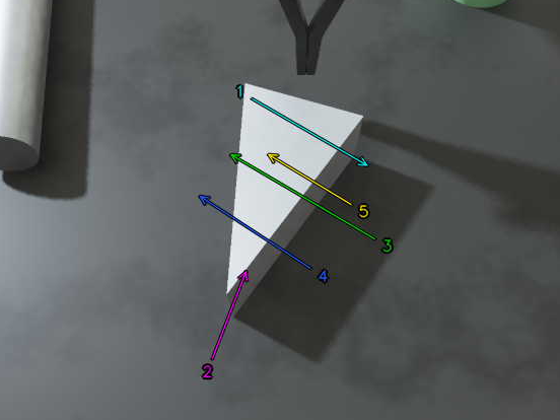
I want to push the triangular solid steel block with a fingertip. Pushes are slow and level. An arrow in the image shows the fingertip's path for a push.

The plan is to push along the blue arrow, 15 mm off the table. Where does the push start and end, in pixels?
From (310, 268) to (200, 196)

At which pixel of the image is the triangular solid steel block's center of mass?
(280, 176)

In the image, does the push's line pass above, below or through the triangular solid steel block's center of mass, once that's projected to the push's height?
Below it

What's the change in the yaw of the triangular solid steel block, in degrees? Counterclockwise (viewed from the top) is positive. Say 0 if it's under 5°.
-50
